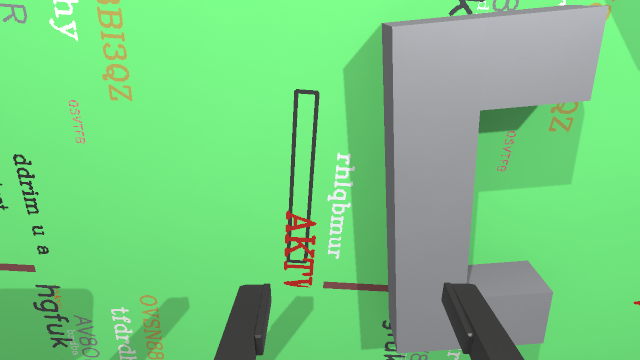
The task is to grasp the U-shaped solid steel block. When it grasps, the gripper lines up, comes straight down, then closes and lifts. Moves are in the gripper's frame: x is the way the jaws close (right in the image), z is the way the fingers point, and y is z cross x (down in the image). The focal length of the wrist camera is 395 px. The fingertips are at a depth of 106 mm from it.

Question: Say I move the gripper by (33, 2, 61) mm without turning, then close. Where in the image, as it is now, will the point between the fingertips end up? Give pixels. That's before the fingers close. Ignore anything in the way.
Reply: (423, 194)

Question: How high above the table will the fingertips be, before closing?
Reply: 7 mm

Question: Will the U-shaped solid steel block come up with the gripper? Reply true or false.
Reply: true

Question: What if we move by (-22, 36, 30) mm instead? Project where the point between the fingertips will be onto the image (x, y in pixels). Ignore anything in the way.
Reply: (288, 313)

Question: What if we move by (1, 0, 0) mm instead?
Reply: (361, 291)
